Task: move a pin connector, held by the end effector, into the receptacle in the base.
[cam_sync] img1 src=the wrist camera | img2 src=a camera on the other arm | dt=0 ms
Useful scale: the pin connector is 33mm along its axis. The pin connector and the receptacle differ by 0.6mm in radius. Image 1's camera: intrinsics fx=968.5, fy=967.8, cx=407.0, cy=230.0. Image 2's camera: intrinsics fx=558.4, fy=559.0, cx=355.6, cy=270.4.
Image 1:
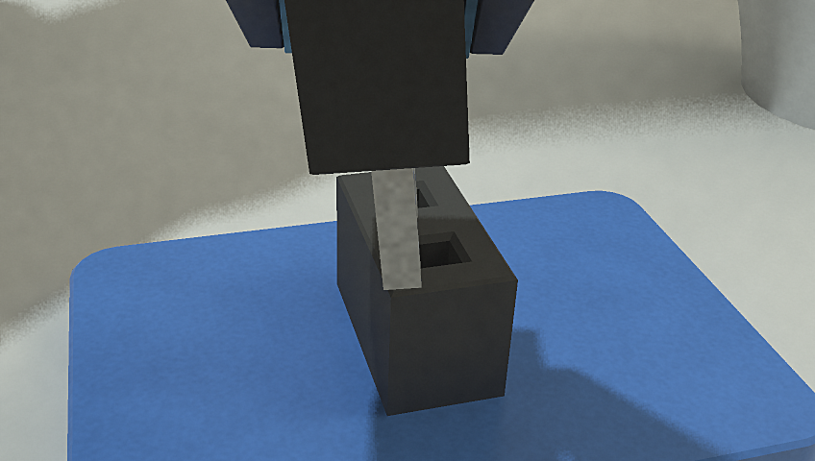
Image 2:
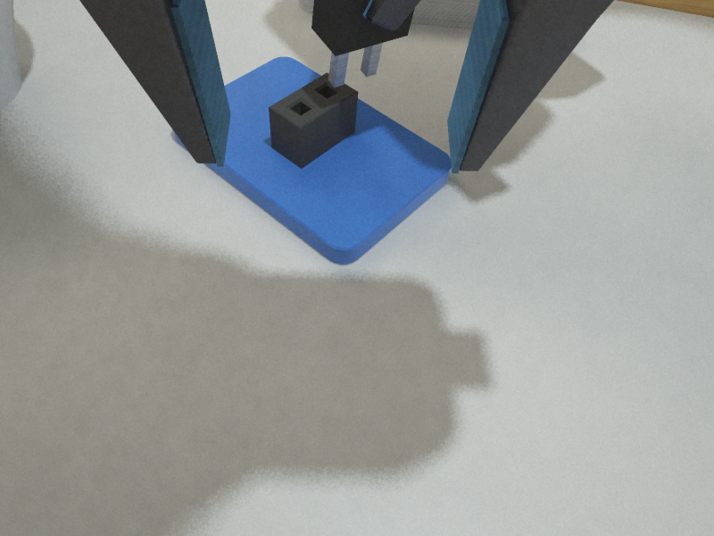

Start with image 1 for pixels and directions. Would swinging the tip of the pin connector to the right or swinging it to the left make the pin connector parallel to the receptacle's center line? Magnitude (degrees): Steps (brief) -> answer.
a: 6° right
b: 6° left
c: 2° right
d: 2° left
Tip at [401, 241]
20 mm back along its center line: [385, 58]
If it were straight, that would be at [408, 54]
The difference has a component of 22.8 px to the left
At about 11.17 px/mm, that's 22.8 / 11.17 = 2.0 mm
Its back end leans asin(2.0 / 20) = 6° that way, so its tip points to the right
=> b
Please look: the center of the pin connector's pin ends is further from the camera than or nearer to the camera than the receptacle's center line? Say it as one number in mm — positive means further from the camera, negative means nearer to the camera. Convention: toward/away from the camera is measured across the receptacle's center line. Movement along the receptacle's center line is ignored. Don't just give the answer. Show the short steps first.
Image 1: tip at [401, 241], receptacle at [420, 221]
Image 2: tip at [352, 77], receptacle at [314, 98]
Let g be the gap along the axis, d the offset away from image 1's camera, and s the offset to the right in image 1
s ≈ -1.9 mm
In image 1 it looks -2.1 mm out along the axis: 0.85 g + 0.53 d + 0.01 s = -2.1
In image 2 it looks 11.8 mm across the axis (right is positive): -0.88 d - 0.47 s = 11.8
Solving: g = 5.3 mm, d = -12.4 mm
=> -12.4
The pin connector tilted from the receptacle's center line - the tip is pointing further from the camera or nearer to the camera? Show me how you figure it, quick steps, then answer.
If it were straight, the pin connector would be seen about 57° from end-on
It's seen about 55° from end-on
Its back end leans 57 - 55 = 2° nearer to the camera, so its tip points further from the camera
=> further
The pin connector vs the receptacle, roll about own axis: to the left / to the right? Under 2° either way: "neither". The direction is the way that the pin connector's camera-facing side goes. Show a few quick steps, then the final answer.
Across its tip, its midline runs from [383, 242] to [419, 240]
Matched to the receptacle, that would run from [384, 245] to [418, 237]
So it's rolled about 15° to the left
=> left
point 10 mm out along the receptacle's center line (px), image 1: [424, 143]
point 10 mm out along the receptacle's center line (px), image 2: [314, 70]
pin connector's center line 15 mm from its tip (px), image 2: [359, 34]
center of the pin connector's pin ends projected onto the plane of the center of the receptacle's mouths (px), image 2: [351, 91]
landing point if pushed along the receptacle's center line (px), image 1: [399, 283]
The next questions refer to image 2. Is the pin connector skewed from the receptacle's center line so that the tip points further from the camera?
yes
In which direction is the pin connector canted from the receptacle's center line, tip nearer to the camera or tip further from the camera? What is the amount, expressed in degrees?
4° further
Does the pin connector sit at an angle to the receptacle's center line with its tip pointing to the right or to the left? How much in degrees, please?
5° left
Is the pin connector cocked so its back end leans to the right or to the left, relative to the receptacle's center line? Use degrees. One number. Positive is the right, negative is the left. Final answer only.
+5
